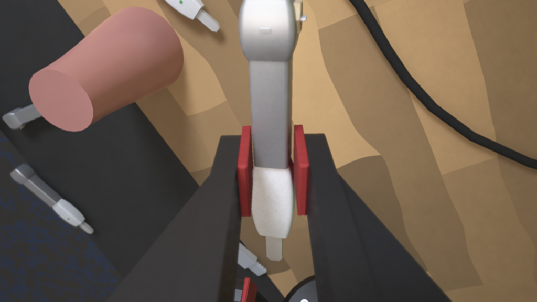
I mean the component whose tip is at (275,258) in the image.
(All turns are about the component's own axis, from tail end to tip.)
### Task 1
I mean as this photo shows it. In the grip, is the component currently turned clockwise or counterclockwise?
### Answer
Clockwise
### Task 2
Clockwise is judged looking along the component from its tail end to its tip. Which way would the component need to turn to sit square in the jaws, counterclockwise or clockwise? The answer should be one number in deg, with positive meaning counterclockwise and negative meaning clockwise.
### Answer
10
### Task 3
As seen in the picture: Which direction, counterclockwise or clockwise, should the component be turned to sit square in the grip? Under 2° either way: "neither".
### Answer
Counterclockwise
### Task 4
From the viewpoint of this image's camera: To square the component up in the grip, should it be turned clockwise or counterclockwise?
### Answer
Counterclockwise
